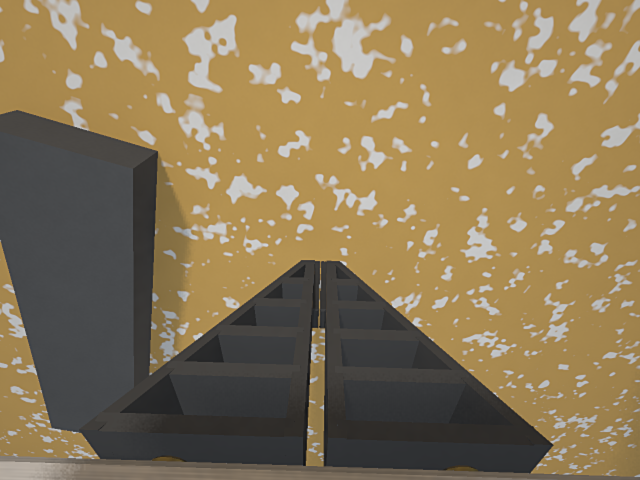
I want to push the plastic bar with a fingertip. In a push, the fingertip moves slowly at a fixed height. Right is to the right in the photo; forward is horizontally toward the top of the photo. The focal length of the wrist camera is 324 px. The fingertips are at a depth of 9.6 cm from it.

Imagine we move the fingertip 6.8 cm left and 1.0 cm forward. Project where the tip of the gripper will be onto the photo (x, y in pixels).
(79, 239)

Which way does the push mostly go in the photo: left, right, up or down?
left

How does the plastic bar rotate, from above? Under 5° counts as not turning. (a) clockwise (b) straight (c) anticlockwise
c

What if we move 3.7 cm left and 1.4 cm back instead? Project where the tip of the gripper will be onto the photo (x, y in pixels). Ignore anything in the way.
(206, 302)
